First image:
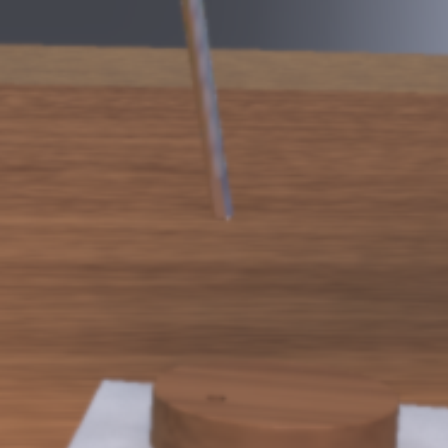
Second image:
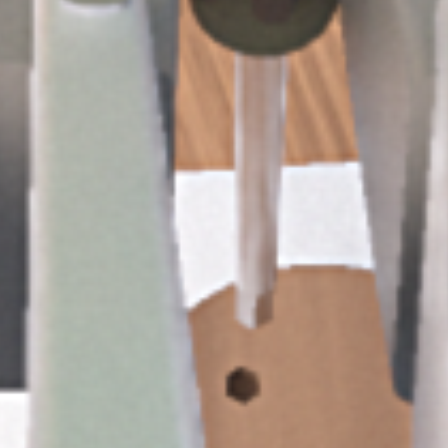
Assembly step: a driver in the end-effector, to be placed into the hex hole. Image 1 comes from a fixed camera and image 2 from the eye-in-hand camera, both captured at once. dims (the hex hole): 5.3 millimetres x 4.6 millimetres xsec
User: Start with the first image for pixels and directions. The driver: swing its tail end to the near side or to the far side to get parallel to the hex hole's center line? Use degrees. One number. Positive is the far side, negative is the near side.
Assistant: -0.4
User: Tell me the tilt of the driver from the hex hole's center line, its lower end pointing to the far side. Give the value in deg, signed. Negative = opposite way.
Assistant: -0.4
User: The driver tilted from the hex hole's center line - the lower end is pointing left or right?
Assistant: Right
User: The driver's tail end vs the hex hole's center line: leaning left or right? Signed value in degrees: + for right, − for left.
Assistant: -11.2
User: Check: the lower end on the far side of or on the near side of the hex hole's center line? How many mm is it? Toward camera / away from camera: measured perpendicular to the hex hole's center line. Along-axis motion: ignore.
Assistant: 0 mm
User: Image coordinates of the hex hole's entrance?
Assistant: (215, 398)
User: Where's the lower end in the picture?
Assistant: (222, 217)
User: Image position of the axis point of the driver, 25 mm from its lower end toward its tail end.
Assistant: (207, 113)
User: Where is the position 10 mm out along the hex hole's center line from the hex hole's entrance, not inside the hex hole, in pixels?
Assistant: (218, 357)
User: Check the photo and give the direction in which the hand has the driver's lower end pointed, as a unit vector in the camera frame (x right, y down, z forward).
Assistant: [0.16, 0.97, 0.20]
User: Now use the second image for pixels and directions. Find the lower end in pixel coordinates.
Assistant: (254, 310)
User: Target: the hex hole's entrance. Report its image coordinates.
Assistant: (242, 385)
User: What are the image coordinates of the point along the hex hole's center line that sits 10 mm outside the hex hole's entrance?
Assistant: (245, 371)
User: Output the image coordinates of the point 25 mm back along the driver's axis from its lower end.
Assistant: (257, 217)
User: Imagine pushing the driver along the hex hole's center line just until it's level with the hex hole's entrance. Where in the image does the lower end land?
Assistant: (242, 379)
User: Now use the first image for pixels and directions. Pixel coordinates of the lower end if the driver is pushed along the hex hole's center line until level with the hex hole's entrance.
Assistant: (212, 397)
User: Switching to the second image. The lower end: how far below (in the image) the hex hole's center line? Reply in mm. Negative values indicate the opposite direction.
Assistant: -1
